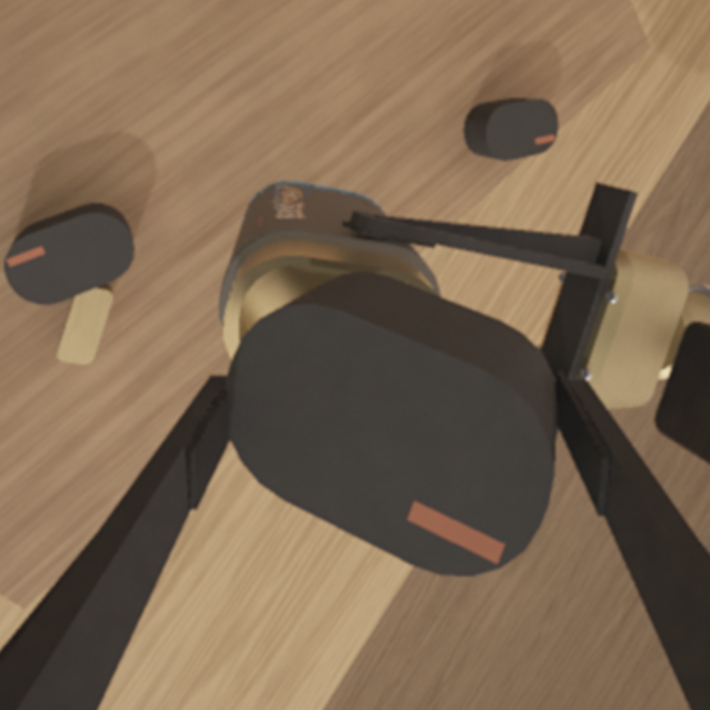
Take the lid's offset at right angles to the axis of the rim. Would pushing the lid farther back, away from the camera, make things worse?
Yes
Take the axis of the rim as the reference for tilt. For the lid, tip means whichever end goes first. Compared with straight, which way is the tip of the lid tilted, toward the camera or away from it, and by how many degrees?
Away from the camera, 13°
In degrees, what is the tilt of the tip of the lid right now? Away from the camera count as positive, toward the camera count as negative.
+13°
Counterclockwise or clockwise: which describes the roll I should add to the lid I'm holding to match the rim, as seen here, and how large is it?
Counterclockwise, 5°.
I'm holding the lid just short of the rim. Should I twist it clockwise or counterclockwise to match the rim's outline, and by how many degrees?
Counterclockwise, 5 degrees.
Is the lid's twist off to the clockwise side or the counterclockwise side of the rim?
clockwise
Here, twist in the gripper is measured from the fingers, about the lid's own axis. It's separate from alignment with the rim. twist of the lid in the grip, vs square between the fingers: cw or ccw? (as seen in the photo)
cw
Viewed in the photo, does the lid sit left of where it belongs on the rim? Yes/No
No
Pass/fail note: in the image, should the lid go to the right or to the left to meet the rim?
To the left
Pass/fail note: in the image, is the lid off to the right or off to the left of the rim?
Off to the right
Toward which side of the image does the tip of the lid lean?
Right
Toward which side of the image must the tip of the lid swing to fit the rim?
Left
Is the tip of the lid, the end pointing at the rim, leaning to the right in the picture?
Yes
